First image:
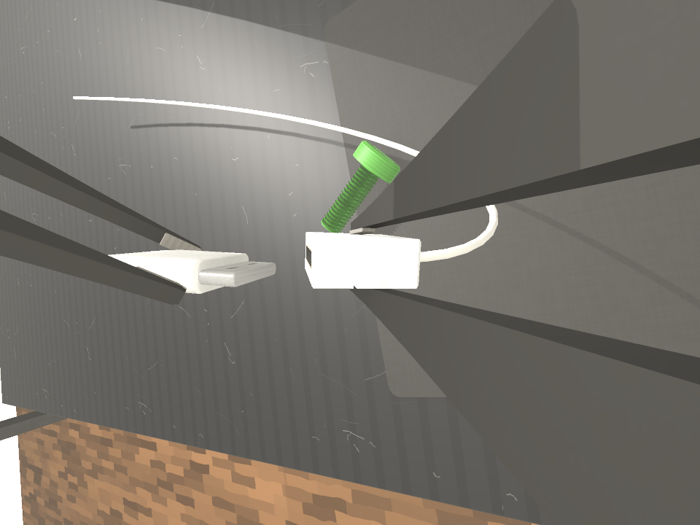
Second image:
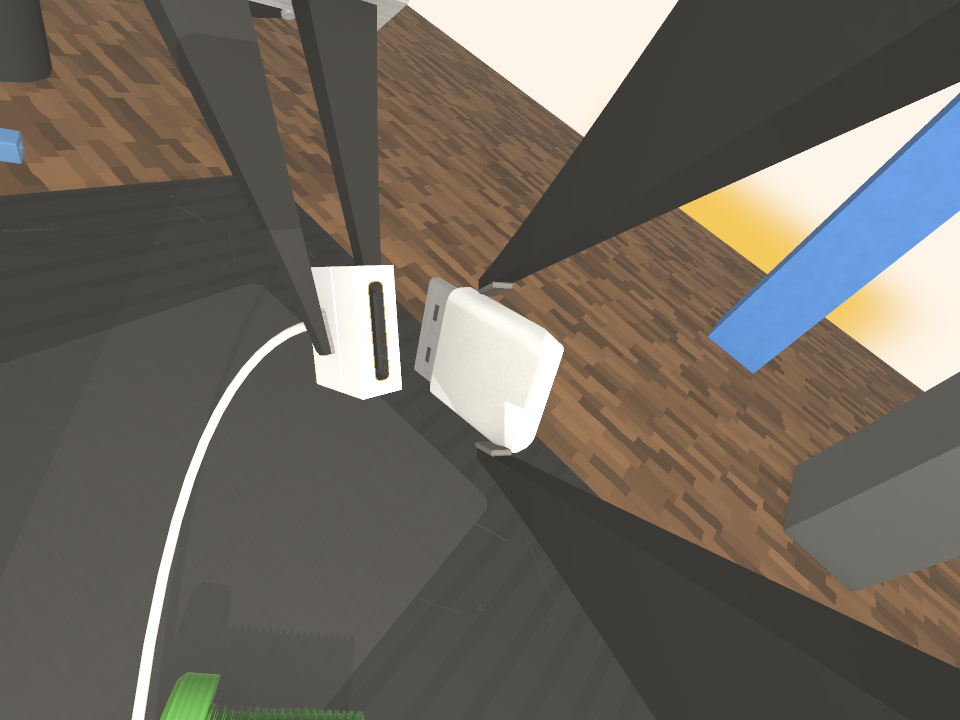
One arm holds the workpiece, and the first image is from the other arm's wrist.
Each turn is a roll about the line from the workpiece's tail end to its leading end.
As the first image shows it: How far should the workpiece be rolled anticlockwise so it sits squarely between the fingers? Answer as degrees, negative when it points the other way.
13
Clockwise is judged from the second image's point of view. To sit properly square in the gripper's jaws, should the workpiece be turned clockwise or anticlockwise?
Clockwise
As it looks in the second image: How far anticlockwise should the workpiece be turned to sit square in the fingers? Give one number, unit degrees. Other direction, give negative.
-13
